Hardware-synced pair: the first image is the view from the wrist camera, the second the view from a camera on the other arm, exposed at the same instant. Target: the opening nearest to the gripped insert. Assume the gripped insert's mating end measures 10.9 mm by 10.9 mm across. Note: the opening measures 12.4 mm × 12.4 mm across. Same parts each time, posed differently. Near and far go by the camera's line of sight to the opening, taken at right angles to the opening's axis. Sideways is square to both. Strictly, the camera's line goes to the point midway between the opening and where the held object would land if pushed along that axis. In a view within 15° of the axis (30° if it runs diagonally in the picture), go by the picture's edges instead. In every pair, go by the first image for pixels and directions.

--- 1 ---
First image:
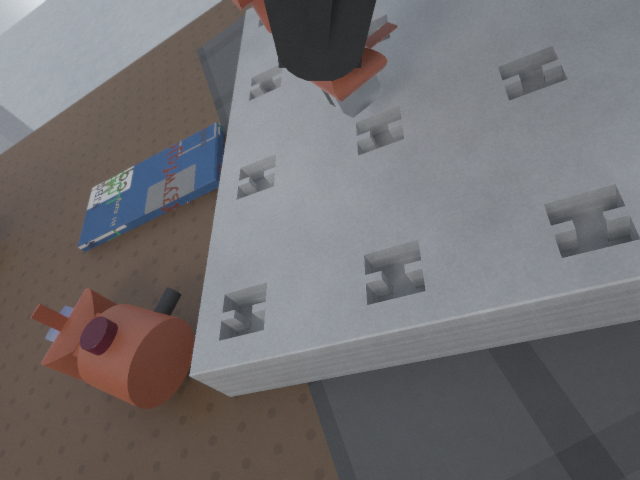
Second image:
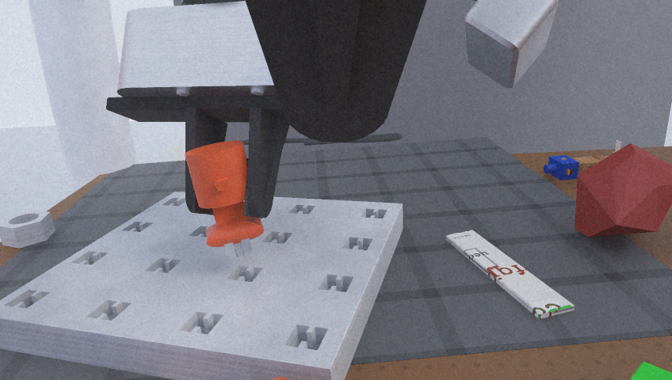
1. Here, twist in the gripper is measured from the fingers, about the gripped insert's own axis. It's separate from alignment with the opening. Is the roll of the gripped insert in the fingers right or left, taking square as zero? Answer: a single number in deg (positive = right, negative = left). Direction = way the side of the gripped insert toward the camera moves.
31
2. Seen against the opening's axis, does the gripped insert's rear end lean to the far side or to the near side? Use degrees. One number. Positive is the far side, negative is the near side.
6
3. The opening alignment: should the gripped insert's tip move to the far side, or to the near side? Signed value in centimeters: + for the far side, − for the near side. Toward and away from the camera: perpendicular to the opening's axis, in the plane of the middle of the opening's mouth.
-0.05
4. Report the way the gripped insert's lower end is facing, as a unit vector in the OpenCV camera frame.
[0.46, 0.60, 0.66]

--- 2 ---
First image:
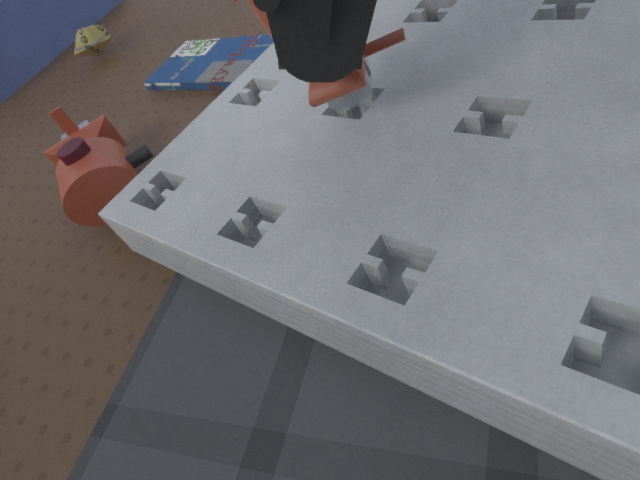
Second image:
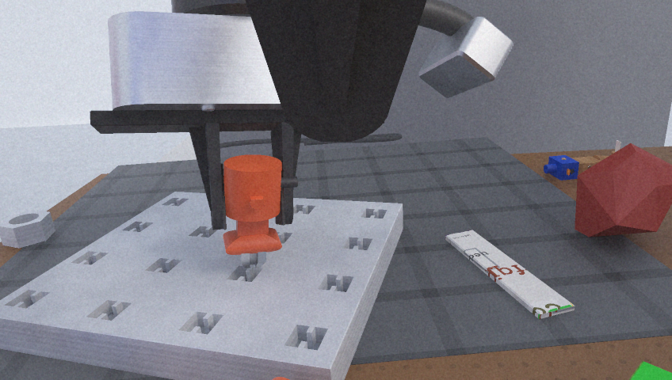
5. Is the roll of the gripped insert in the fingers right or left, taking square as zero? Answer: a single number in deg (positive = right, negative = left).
0
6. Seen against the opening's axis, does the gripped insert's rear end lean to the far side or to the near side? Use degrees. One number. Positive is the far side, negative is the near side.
-5
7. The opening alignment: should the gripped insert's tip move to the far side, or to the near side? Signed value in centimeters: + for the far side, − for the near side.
0.40
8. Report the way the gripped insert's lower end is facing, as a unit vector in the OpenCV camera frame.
[0.46, 0.52, 0.72]

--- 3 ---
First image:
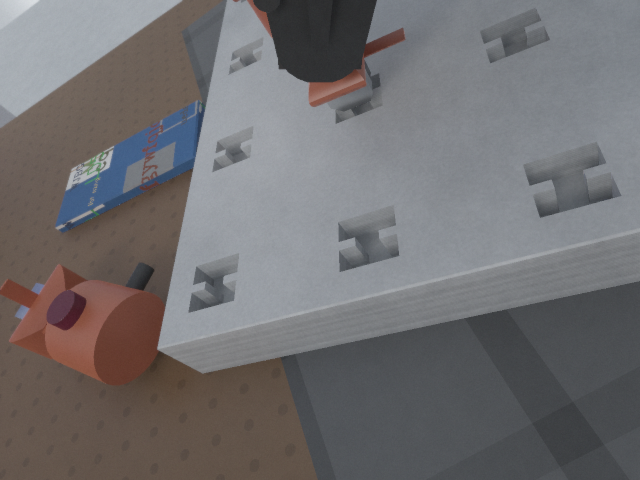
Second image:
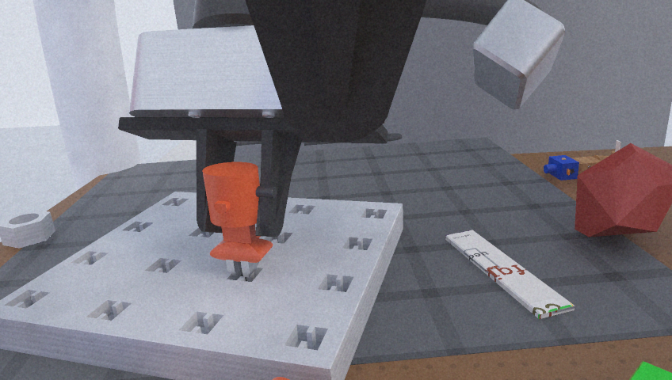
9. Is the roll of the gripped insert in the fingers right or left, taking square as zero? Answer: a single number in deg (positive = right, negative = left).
0
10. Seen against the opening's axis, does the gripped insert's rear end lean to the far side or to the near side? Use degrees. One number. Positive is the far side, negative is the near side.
0
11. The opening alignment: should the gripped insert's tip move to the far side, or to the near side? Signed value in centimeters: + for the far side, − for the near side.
0.00
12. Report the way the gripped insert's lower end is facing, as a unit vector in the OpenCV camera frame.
[0.46, 0.52, 0.72]

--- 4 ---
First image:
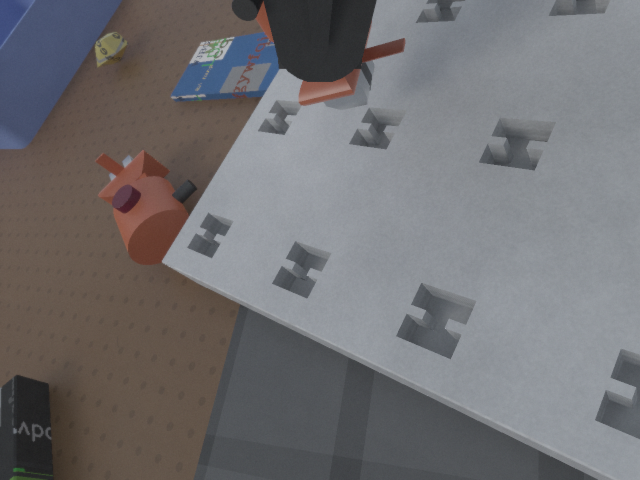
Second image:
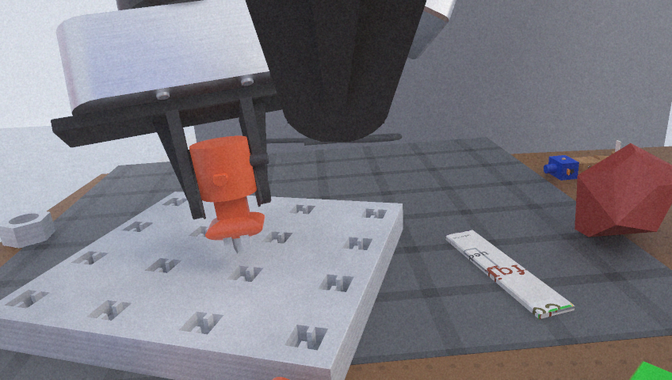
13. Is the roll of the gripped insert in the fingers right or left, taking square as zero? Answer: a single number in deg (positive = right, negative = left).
-14
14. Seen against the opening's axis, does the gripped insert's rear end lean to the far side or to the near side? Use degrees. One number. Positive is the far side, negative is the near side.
2
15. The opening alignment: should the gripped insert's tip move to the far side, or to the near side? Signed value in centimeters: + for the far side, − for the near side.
-0.03
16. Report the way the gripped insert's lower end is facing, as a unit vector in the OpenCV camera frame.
[0.46, 0.52, 0.72]
